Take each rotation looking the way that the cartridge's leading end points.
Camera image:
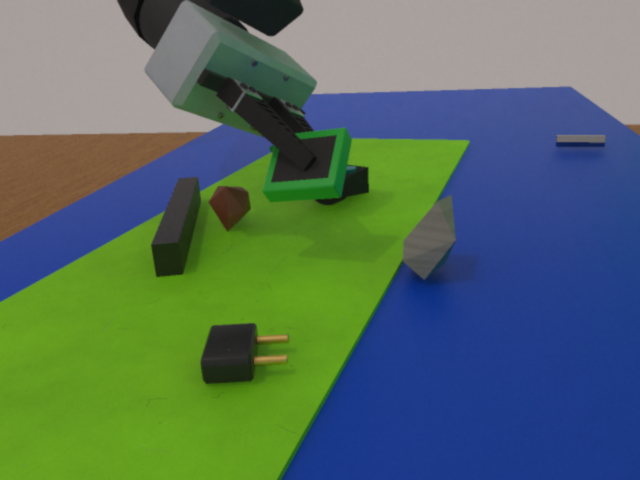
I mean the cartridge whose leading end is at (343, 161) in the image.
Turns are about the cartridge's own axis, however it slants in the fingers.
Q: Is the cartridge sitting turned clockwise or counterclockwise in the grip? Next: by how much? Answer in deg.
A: Counterclockwise, 25 degrees
